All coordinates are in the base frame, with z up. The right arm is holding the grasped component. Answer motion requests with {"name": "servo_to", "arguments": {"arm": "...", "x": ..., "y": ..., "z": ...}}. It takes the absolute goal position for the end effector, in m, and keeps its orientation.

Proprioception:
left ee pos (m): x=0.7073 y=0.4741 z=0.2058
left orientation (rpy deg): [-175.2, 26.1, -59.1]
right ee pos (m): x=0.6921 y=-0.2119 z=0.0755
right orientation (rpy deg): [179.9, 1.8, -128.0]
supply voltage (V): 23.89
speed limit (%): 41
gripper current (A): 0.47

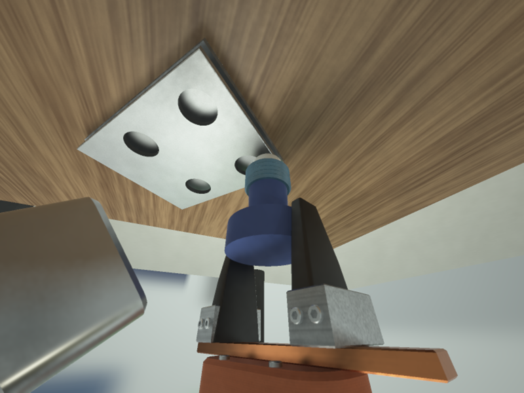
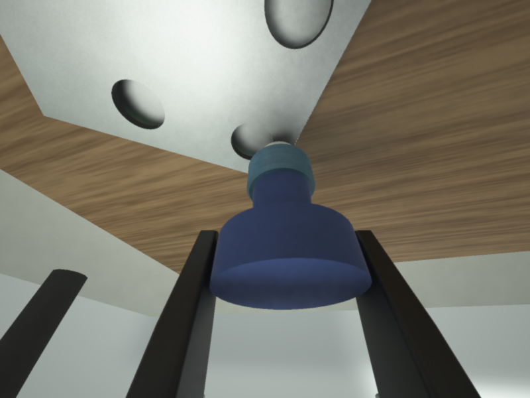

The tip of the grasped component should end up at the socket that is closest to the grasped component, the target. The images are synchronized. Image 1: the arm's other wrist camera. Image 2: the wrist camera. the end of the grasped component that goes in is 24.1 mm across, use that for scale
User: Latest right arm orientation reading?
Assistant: [179.9, 1.8, -128.0]
